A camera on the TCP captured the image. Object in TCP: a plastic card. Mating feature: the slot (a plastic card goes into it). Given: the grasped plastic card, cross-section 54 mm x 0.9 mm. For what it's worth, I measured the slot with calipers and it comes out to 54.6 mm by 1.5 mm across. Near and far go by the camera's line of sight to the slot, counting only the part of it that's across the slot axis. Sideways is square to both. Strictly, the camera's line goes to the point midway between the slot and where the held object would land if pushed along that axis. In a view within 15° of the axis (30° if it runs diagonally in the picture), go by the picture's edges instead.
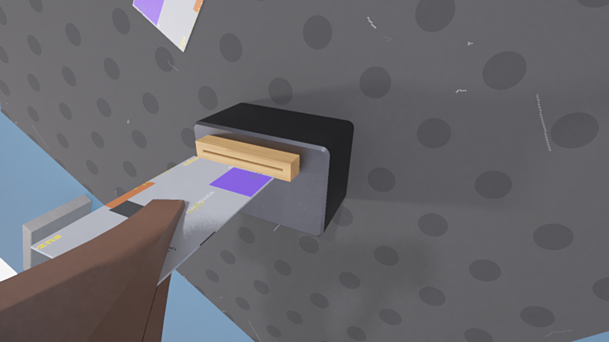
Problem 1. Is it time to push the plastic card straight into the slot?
Yes. It's lined up and straight, so slide it straight in.
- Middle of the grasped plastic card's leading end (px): (232, 166)
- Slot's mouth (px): (240, 160)
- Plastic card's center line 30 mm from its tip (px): (195, 191)
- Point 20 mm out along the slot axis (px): (219, 175)
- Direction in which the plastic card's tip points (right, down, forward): [0.40, -0.42, 0.81]
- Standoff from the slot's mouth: 8.3 mm
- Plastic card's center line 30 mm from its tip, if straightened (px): (195, 191)
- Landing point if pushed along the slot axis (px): (240, 160)
